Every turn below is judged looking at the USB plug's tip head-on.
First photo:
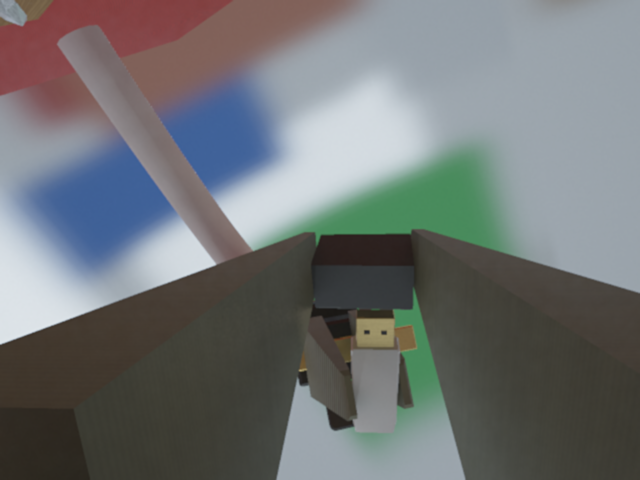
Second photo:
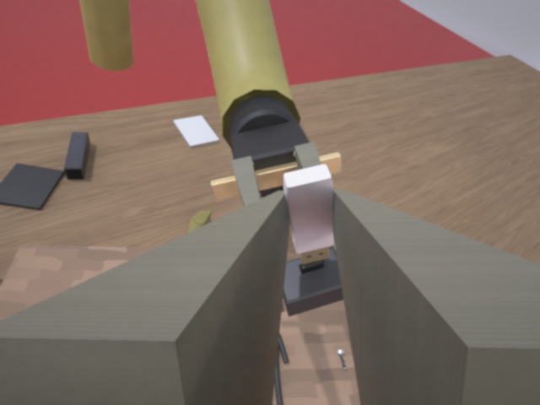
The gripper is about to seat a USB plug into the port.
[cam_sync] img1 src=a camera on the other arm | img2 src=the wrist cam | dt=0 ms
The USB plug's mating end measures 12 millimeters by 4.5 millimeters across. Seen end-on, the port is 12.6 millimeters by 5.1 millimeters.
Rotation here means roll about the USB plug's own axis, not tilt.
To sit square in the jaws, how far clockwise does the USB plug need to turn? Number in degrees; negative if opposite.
-13
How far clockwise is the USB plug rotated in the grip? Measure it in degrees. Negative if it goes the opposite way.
13
